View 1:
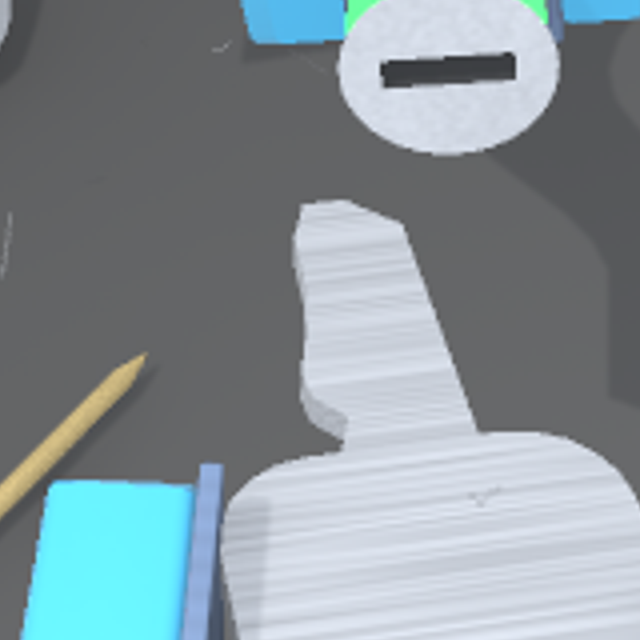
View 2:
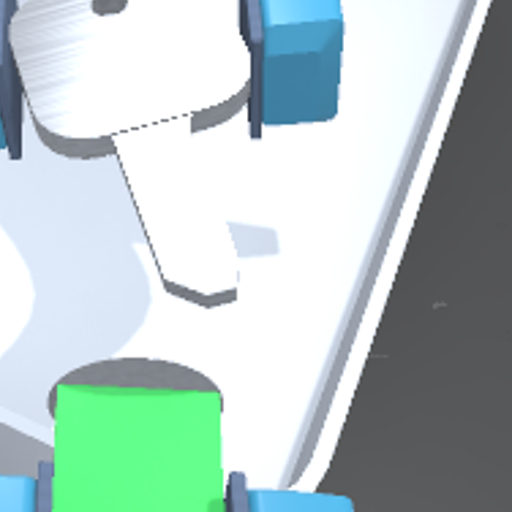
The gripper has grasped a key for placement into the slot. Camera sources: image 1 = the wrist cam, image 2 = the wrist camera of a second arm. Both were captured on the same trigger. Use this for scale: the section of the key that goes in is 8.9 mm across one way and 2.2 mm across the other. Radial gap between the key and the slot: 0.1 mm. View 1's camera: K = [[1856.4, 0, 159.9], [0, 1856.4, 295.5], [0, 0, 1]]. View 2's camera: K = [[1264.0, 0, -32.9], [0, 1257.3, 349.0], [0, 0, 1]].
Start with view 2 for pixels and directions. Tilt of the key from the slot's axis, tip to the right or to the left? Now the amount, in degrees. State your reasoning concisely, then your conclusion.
Tip at (221, 298)
30 mm back along its center line: (134, 76)
If it were straight, that would be at (211, 68)
The difference has a component of 77.4 px to the left
At about 9.69 px/mm, that's 77.4 / 9.69 = 8.0 mm
Its tail end leans asin(8.0 / 30) = 15° that way, so its tip points to the right
Answer: Right, 15°

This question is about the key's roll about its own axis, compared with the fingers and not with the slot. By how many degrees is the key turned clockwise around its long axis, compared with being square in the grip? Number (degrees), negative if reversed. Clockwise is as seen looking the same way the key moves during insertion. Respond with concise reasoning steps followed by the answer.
Across its tip, its midline runs from (207, 302) to (236, 294)
Square in the fingers, that would run from (207, 302) to (236, 294)
So it's rolled about 0°
Answer: 0

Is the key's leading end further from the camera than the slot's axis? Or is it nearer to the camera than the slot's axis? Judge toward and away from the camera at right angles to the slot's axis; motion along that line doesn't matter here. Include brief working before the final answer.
View 2: tip at (221, 298), slot at (134, 405)
View 1: tip at (322, 215), slot at (447, 70)
Let g be the gap along the axis, d the offset away from view 2's camera, and s the offset to the right in view 2
s ≈ 7.8 mm
In view 2 it looks 10.0 mm out along the axis: 0.85 g - 0.52 d + 0.02 s = 10.0
In view 1 it looks 9.4 mm out along the axis: 0.62 g + 0.79 d - 0.02 s = 9.4
Solving: g = 12.8 mm, d = 2.0 mm
Answer: Further

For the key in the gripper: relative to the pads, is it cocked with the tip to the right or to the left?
Right

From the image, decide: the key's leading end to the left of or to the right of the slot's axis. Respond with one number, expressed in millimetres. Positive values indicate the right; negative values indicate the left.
7.8

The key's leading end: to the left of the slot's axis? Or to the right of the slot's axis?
Right

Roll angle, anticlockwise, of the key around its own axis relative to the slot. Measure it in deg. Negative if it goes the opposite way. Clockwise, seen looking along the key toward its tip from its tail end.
-9

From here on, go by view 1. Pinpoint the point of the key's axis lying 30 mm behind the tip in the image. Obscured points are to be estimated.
(439, 579)

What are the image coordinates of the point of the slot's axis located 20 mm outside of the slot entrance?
(443, 273)

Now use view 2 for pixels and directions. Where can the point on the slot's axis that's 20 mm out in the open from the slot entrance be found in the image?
(135, 225)

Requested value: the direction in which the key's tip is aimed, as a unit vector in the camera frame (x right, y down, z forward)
[0.19, 0.80, -0.57]

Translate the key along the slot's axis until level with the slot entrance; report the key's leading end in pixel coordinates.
(227, 417)

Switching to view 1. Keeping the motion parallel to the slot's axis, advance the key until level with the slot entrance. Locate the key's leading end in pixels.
(334, 91)
